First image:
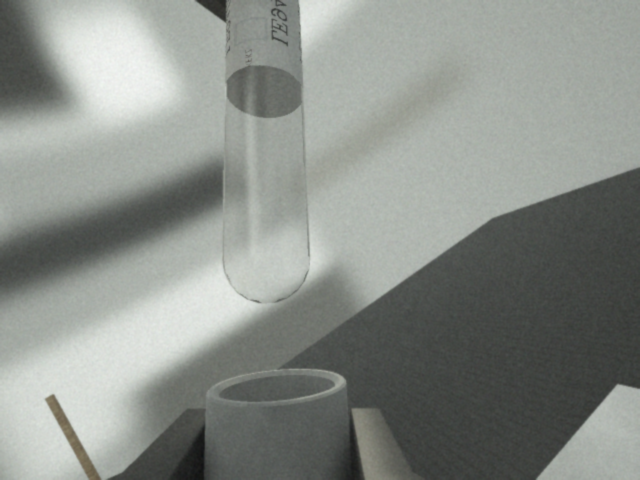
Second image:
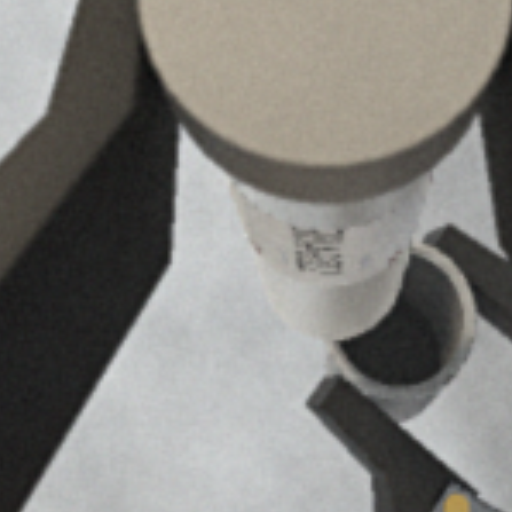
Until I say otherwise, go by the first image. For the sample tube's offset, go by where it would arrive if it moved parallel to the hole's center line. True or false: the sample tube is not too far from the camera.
False

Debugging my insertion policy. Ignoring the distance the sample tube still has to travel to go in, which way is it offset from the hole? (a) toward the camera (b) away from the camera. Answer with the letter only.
b

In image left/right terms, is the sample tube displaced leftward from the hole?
Yes

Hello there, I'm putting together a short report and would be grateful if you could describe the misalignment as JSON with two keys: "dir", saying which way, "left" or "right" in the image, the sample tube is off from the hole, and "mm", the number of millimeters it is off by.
{"dir": "left", "mm": 2.1}

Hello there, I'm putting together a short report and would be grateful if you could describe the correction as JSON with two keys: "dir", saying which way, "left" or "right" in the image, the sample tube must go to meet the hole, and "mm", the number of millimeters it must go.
{"dir": "right", "mm": 2.1}
